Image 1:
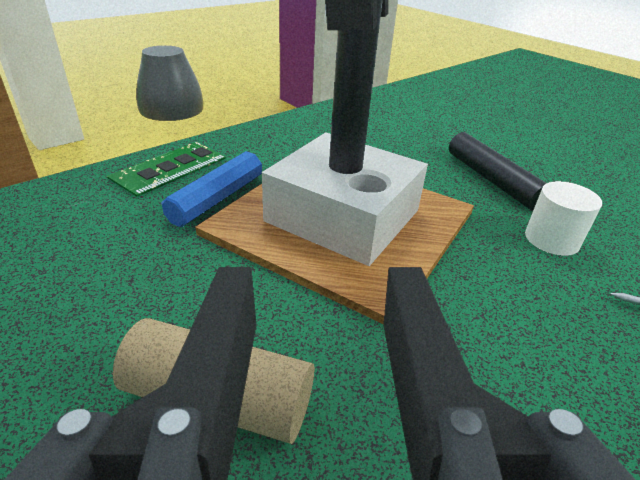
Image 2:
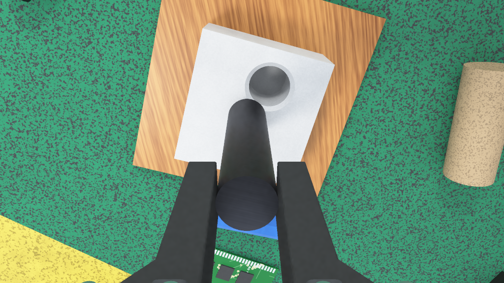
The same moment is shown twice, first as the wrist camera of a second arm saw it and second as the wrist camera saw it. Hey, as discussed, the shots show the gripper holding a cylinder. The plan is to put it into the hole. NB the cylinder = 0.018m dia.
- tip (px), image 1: [345, 165]
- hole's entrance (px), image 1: [368, 180]
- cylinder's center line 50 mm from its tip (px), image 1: [354, 68]
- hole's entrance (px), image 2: [269, 87]
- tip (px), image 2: [246, 117]
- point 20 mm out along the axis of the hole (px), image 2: [272, 99]
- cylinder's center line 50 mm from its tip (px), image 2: [246, 161]
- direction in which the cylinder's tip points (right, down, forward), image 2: [0.00, -0.37, 0.93]
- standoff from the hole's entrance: 0.1 mm
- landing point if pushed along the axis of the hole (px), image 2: [246, 116]
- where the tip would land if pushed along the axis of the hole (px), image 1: [345, 166]
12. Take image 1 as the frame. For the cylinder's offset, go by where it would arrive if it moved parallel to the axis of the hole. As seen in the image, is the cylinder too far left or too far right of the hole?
Too far left
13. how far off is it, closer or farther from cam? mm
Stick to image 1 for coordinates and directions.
farther, 13.0 mm
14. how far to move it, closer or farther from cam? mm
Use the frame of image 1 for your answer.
closer, 13.0 mm
